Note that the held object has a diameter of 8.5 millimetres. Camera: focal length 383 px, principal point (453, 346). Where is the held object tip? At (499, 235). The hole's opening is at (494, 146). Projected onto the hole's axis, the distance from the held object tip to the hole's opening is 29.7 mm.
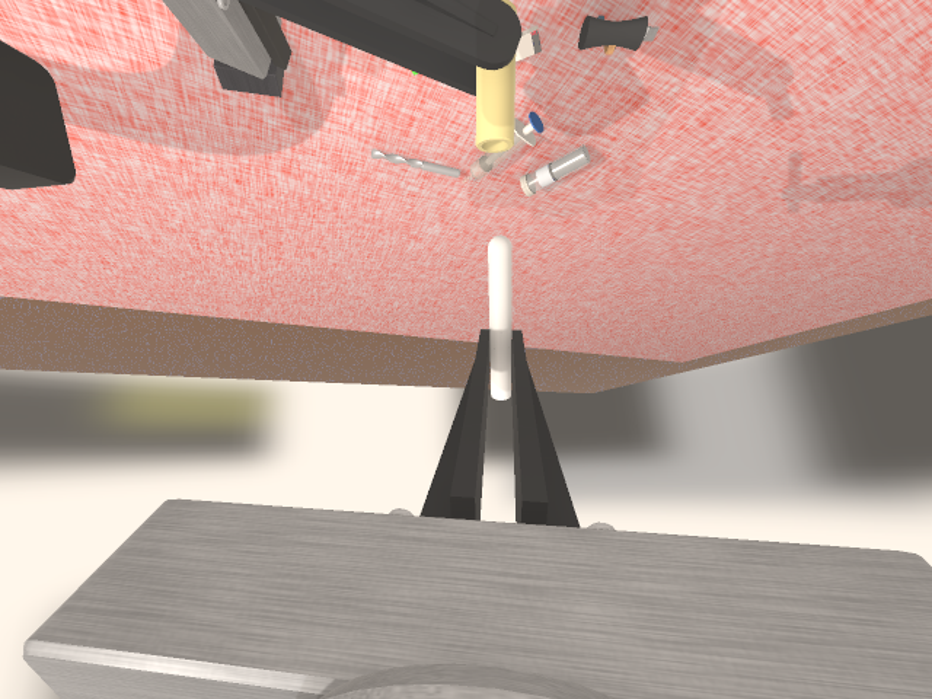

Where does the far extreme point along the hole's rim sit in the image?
(494, 151)
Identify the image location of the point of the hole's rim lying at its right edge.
(508, 145)
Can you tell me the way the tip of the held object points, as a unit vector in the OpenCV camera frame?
[-0.06, -0.89, -0.46]
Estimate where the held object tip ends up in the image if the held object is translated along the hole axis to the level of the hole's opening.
(501, 145)
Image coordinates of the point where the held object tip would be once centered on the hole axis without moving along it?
(493, 236)
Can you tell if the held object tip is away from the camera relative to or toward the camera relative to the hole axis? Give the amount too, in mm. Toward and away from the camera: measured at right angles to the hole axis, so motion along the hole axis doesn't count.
0 mm
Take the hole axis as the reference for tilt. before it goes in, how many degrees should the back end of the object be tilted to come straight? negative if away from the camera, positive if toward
+20.4°
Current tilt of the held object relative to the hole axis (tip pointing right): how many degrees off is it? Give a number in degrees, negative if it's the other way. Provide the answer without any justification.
-1.5
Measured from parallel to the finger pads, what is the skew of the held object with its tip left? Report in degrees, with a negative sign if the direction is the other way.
1.2
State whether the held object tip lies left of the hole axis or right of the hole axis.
right
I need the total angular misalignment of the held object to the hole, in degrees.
20.4°
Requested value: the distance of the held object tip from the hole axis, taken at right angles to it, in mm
2 mm
